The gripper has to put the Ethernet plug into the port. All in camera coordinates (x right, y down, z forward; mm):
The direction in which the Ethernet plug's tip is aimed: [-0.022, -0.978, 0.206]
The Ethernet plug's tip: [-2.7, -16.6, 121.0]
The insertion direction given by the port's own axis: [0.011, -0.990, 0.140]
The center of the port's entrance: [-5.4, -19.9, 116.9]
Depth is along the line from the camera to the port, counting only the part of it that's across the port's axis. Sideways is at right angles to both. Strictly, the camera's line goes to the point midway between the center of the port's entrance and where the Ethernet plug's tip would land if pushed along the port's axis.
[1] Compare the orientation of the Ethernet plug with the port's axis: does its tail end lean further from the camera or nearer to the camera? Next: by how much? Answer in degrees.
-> nearer, 4°
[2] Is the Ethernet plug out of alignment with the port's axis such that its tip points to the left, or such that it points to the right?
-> left
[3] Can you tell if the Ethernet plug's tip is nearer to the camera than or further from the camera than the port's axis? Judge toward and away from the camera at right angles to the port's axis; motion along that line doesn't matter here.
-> further
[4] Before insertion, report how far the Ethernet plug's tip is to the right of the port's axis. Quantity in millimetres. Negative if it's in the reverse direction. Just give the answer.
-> 2.9
